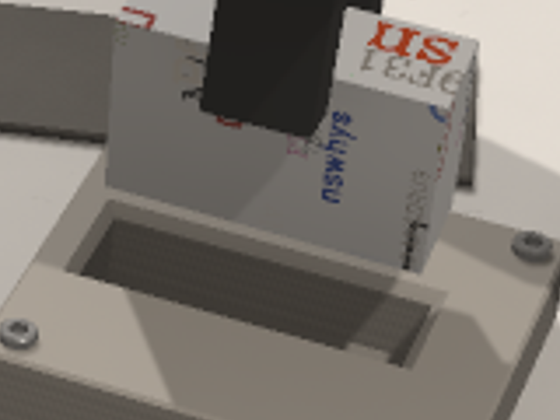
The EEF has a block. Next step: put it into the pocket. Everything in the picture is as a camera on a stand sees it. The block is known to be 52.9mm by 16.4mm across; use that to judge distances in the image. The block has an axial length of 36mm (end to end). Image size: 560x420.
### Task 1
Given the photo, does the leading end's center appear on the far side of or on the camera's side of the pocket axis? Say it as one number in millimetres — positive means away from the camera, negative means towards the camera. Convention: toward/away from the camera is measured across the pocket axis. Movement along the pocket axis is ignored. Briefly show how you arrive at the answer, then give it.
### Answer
Leading end at (276, 197), pocket at (255, 281)
Gap along the axis ≈ 12.5 mm
Pushed straight in, it lands at (267, 258)
Its miss has a component of 24.9 px away from the camera
Scale that way ≈ 3.71 px/mm
Offset = 24.9 / 3.71 = 6.7 mm
So: 6.7

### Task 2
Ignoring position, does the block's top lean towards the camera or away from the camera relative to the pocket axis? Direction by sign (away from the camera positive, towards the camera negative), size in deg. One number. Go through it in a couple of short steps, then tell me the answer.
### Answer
If it were straight, the block would be seen about 54° from end-on
It's seen about 46° from end-on
Its top leans 54 - 46 = 8° towards the camera, so its leading end points away from the camera
So: -8

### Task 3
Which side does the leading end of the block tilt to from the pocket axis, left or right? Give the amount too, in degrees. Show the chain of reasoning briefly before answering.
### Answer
Leading end at (276, 197)
10 mm back along its center line: (281, 152)
If it were straight, that would be at (284, 147)
The difference has a component of 1.6 px left
At about 6.36 px/mm, that's 1.6 / 6.36 = 0.3 mm
Its top leans asin(0.3 / 10) = 2° that way, so its leading end points right
So: right, 2°

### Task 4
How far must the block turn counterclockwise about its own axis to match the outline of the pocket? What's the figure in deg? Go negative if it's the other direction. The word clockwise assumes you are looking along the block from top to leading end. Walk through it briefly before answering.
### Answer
Across its leading end, its midline runs from (122, 154) to (436, 241)
Matched to the pocket, that would run from (122, 154) to (436, 241)
So it's rolled about 0°
So: 0
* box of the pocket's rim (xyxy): [78, 208, 434, 359]
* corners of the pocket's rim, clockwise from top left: (115, 208), (434, 296), (402, 359), (78, 267)
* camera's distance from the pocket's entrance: 58.2 cm
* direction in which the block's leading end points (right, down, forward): [0.07, 0.67, 0.74]
